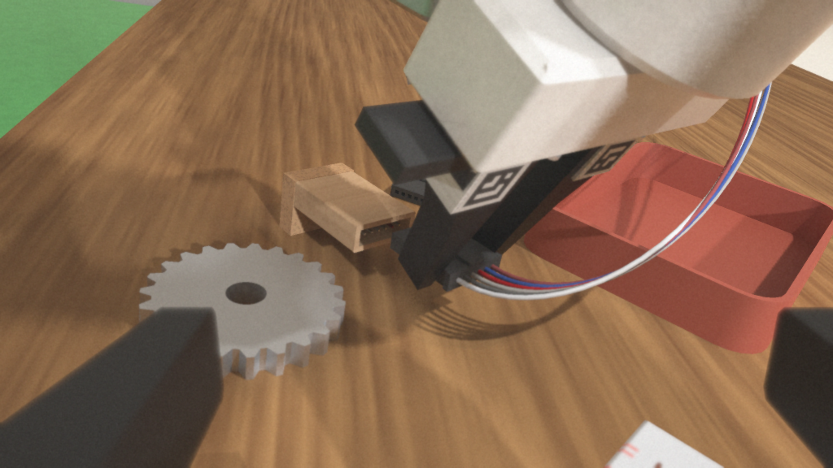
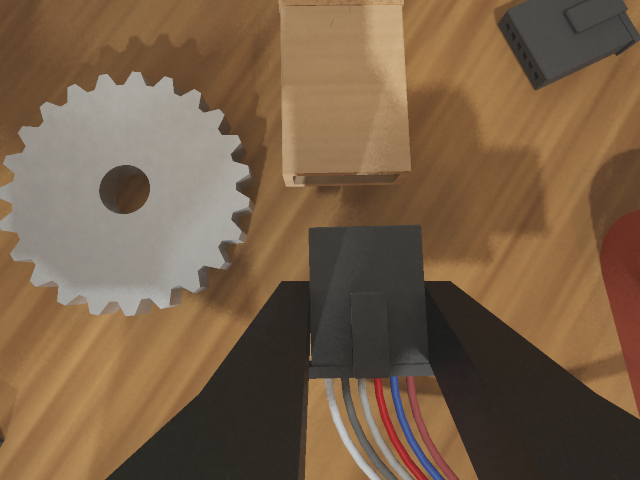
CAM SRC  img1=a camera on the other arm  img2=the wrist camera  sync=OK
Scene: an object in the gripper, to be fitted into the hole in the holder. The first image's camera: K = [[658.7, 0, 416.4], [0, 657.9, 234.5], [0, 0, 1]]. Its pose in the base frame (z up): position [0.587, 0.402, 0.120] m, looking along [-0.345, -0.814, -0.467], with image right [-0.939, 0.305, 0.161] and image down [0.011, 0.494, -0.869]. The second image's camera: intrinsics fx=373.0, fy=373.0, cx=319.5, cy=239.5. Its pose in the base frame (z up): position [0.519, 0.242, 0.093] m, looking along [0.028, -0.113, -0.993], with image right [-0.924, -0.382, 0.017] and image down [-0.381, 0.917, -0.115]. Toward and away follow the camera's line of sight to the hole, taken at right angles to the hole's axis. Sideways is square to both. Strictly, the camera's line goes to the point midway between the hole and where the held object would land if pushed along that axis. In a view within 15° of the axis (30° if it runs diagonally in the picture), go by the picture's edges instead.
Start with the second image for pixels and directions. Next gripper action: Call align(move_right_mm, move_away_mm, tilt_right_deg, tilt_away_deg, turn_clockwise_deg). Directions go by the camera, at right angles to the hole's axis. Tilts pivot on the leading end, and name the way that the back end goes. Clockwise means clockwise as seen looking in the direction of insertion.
align(-3.2, 4.3, 0, 0, 1)
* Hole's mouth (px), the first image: (385, 231)
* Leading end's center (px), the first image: (415, 232)
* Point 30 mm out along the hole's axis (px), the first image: (447, 275)
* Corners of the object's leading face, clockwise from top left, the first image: (391, 232), (439, 218), (437, 232), (389, 247)
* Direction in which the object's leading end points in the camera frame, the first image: [-0.66, -0.45, 0.60]
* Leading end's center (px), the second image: (363, 227)
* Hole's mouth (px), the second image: (345, 179)
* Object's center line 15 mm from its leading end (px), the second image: (366, 306)
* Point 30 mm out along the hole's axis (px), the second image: (350, 325)
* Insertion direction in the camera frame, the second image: [-0.03, -0.99, 0.11]
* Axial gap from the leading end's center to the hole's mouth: 11.0 mm
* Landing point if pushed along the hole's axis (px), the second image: (360, 172)
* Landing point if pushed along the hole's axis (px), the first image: (393, 217)
